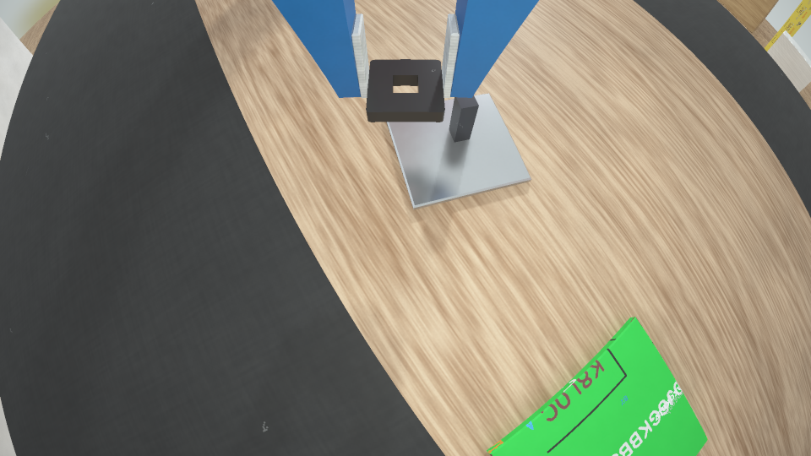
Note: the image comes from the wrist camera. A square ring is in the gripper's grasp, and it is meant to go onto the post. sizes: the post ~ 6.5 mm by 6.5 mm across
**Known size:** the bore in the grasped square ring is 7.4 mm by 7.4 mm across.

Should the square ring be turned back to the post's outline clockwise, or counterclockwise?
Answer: counterclockwise
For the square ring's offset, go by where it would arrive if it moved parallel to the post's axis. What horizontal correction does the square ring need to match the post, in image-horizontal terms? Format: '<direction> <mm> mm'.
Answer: right 19.8 mm
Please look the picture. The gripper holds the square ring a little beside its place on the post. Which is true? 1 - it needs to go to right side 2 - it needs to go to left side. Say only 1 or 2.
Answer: 1
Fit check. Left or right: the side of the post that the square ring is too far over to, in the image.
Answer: Left
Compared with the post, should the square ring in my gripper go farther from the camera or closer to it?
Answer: It should go farther from the camera.
